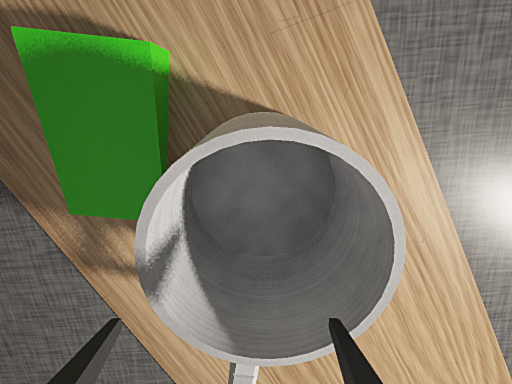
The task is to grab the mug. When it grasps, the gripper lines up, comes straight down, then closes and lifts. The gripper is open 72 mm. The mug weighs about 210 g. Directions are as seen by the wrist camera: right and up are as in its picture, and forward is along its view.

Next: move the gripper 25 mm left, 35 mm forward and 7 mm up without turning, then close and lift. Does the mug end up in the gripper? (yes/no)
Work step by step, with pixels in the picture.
Open fingertips: (104, 273) and (257, 273)
Their height above the table: 38 mm
Way in: clear.
The fingers overlap it by 38 mm from their tips.
Width at the pads: 9 mm
Once gripped, the pads press on it head-on.
Weight: about 210 g
Center of mass: (263, 222), 36 mm horizontally from the middle of where it's gripped
The pads can hold that.
Answer: yes

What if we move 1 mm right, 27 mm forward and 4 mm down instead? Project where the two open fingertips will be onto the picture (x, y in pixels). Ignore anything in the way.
(153, 303) and (316, 303)

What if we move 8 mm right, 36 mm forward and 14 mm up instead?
(173, 257) and (326, 257)

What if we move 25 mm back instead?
(79, 363) and (351, 362)

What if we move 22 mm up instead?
(122, 257) and (328, 257)

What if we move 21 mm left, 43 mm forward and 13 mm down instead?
(119, 309) and (264, 309)

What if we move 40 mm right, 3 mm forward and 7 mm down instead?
(238, 338) and (438, 338)

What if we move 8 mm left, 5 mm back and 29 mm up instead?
(91, 240) and (307, 240)
